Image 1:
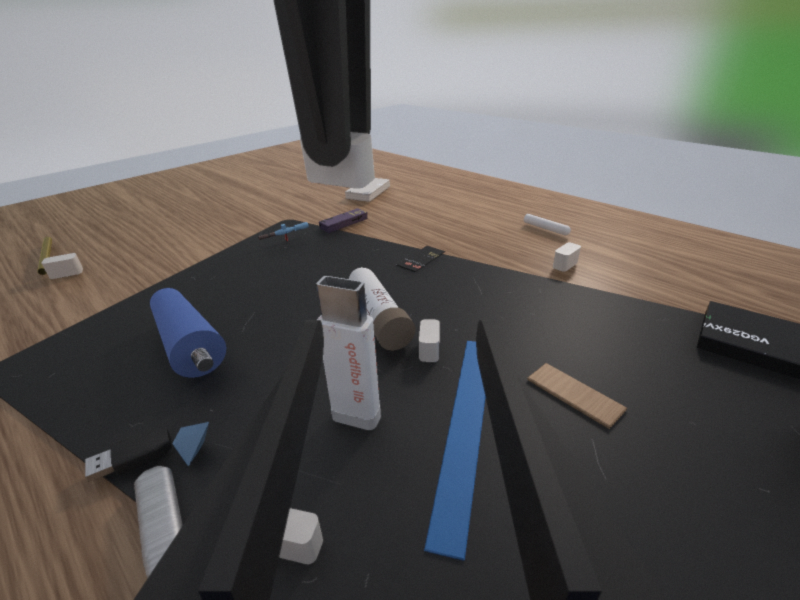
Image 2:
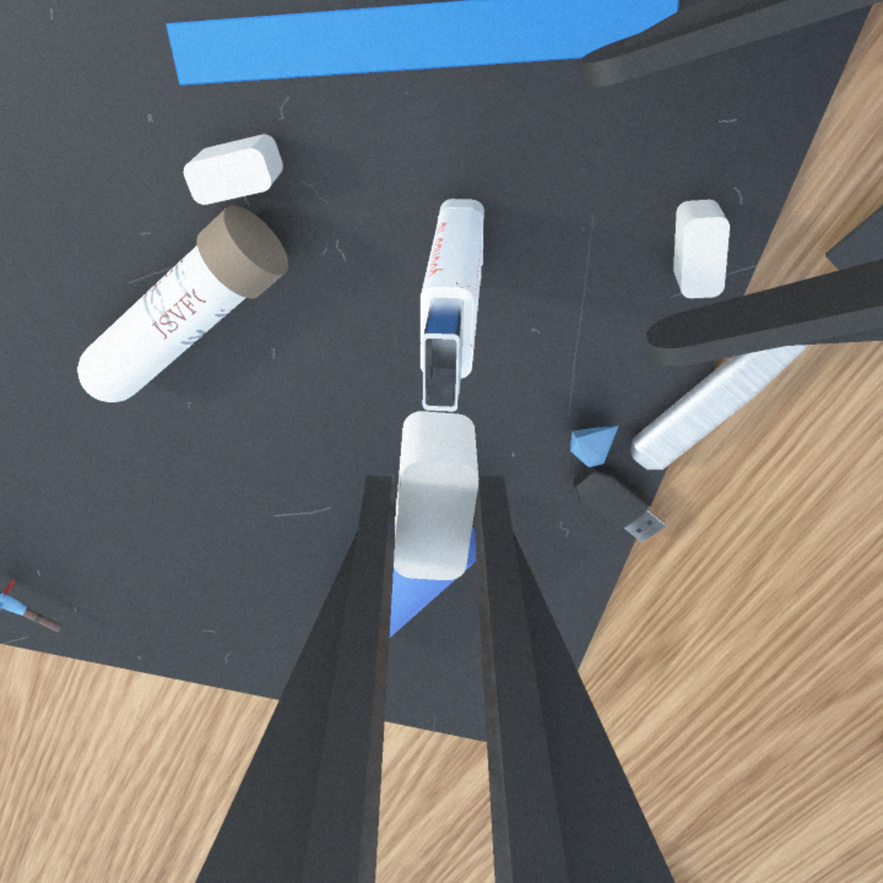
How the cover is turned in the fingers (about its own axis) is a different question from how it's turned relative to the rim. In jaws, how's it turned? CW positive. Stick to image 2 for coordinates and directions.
+5°
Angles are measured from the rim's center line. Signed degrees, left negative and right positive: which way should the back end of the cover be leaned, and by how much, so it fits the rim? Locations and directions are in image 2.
-5°
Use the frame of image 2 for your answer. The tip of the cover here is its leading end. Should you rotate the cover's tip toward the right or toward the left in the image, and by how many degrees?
Toward the right, 5°
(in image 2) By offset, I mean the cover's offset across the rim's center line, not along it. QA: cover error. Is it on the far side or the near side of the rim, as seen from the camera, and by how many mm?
Near side, 7.5 mm
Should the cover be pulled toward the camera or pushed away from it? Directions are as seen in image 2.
pushed
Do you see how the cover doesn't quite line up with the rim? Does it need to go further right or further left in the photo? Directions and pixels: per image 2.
It needs to go further left.
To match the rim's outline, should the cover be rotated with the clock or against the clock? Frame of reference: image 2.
against
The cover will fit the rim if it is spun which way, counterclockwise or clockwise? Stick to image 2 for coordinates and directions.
counterclockwise
